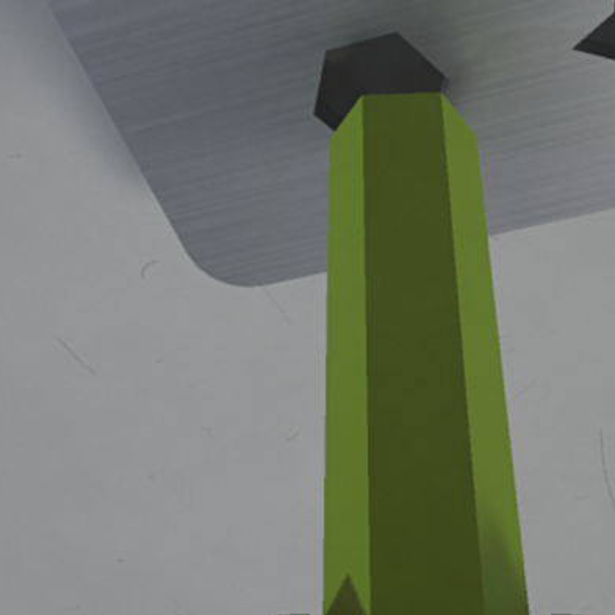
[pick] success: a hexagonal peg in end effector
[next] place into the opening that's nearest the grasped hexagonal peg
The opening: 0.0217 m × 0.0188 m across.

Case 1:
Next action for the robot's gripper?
Tilt the hexagonal peg's rear end 5.1° left and 20.2° toward the camera, pivoting on its leading end. Turn it 15.4° counterclockwise, as seen from its rear end. Shift the hexagonal peg 4 mm left and 2 mm toward the camera. Then guide it straight in.

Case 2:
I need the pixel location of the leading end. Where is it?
x=402, y=138

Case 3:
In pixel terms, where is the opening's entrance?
x=380, y=97

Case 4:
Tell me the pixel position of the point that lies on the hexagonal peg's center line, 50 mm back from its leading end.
x=419, y=480

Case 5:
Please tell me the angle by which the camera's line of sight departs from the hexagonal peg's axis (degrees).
50.0°

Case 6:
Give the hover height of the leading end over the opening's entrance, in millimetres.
9 mm

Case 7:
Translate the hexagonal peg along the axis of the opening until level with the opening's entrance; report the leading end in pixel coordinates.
x=404, y=109

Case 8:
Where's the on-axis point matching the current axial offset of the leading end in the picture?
x=377, y=126

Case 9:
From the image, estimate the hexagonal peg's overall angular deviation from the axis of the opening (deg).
20.8°
